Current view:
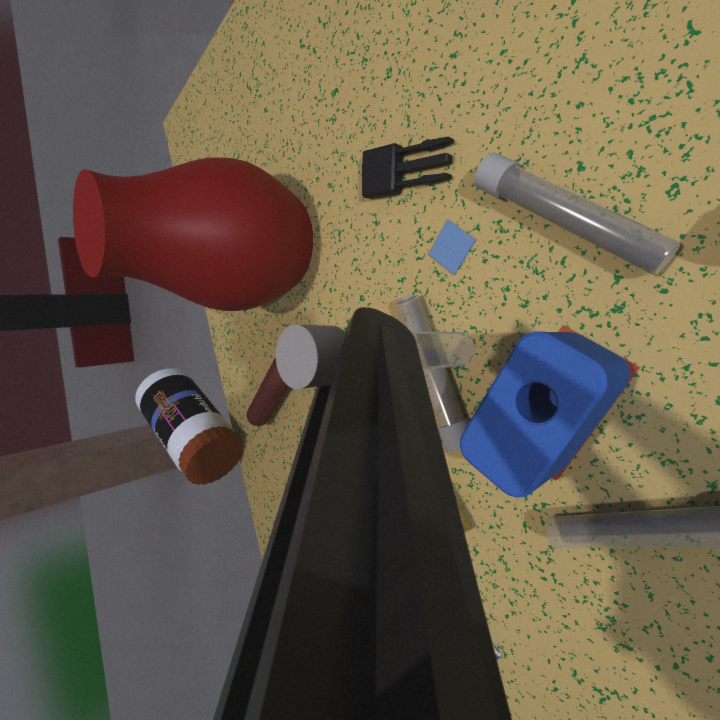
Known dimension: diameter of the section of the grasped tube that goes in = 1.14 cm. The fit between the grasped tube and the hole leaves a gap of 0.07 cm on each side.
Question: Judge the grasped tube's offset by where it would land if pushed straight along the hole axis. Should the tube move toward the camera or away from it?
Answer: toward
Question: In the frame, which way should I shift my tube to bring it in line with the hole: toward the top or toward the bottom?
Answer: bottom
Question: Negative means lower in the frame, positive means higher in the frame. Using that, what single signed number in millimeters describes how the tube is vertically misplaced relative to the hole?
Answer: +21.0 mm
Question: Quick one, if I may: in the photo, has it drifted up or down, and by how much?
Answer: Up, 21.0 mm
